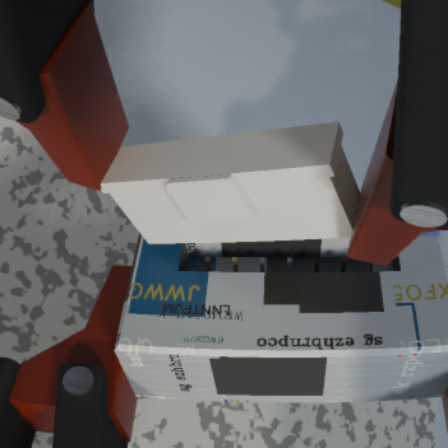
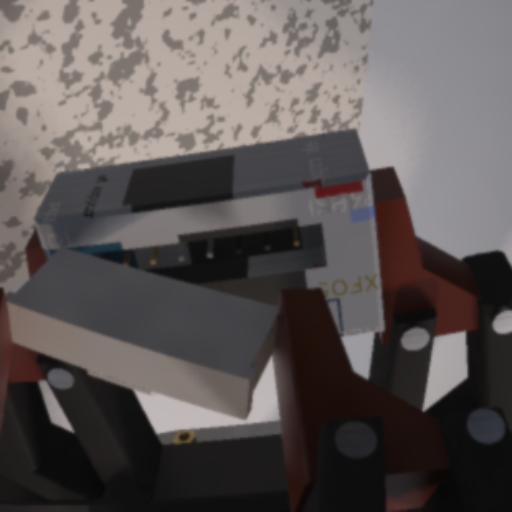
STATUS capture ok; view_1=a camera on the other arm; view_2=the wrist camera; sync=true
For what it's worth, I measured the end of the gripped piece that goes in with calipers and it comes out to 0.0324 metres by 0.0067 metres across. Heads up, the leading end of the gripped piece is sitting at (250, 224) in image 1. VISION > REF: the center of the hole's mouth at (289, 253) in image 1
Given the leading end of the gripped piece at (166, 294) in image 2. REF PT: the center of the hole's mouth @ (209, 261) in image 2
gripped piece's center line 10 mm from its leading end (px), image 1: (221, 177)
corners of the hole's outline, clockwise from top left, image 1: (183, 233), (395, 233), (401, 270), (178, 270)
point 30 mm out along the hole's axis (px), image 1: (289, 93)
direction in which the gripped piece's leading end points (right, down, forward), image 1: [0.33, 0.74, 0.58]
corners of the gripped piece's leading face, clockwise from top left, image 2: (62, 245), (281, 306), (277, 343), (65, 282)
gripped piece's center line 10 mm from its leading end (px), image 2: (133, 339)
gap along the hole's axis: 6.9 mm
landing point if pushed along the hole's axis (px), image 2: (171, 267)
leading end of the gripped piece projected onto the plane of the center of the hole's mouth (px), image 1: (252, 254)

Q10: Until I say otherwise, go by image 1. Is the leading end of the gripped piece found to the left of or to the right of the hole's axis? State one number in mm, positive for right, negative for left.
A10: -5.6

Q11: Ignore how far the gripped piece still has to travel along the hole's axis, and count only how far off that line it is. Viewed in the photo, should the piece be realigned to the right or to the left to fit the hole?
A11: Right

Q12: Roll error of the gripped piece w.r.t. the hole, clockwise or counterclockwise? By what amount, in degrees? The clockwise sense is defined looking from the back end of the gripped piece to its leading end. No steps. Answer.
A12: clockwise, 12.5°

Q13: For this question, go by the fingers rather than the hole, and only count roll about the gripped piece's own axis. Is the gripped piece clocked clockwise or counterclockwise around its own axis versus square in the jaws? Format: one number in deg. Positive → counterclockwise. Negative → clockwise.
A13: +1.6
